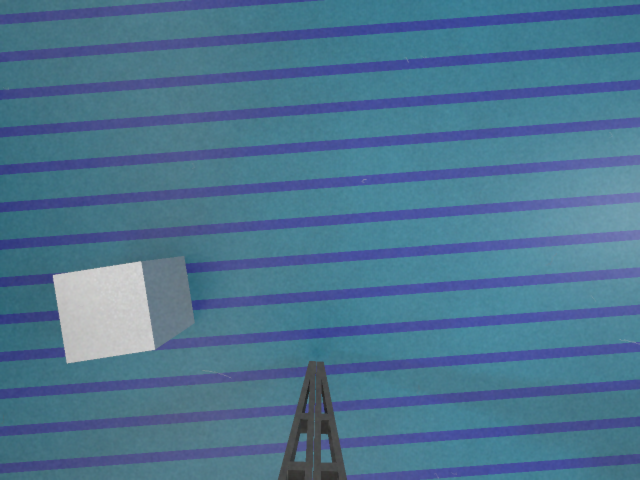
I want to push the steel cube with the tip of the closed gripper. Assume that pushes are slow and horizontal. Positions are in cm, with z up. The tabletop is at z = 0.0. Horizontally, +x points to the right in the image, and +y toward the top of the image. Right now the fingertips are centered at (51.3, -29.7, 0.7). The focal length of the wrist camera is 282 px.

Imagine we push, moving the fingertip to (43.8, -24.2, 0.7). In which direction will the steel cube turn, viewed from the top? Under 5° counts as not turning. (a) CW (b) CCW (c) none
b
